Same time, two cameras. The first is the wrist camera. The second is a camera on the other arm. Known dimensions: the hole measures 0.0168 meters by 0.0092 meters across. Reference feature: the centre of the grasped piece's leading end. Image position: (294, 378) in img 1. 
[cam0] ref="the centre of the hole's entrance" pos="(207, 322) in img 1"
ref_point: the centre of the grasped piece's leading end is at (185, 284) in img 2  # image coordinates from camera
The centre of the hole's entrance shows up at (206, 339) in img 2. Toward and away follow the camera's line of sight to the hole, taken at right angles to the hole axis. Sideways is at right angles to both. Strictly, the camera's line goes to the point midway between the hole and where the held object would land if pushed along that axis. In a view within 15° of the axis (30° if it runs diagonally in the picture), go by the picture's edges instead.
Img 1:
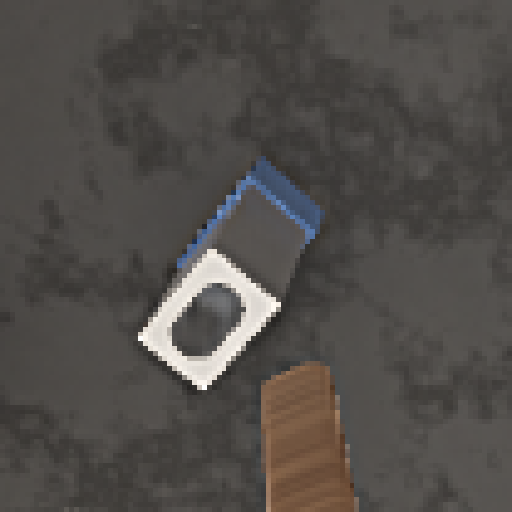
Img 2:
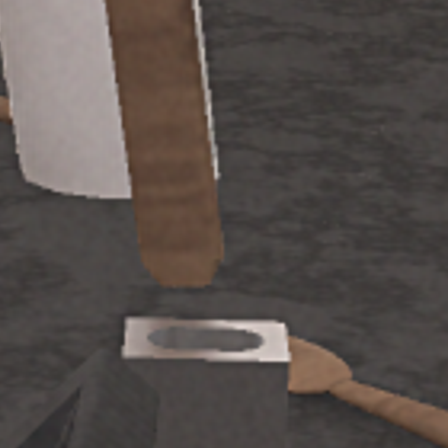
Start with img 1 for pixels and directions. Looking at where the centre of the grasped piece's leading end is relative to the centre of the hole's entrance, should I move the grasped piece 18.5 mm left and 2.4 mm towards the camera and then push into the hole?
No. Tilt the grasped piece's tail end 9° left and 7° away from the camera, pivoting on its leading end. Turn it 27° counterclockwise, as seen from its tail end. Then make that move, and push it straight in.
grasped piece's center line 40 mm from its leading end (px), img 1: (307, 476)
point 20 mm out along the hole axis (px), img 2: (210, 202)
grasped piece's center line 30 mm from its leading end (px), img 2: (159, 83)
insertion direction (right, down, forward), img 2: [-0.04, 0.90, 0.44]
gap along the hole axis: 1.8 mm
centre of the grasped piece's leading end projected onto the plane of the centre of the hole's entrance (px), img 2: (185, 295)
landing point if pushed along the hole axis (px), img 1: (295, 374)
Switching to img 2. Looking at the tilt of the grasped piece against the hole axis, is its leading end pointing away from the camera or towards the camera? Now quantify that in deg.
towards, 7°
